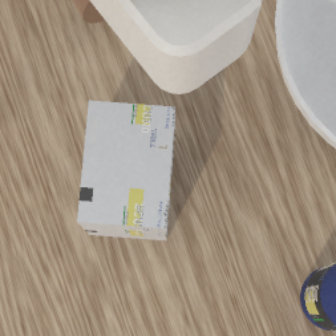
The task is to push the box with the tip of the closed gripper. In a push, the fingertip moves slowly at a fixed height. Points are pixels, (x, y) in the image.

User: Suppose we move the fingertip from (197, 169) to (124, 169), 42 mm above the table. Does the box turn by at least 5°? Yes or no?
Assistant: No

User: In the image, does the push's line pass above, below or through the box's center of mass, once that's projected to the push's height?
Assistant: Through it

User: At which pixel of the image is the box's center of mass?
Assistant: (129, 174)
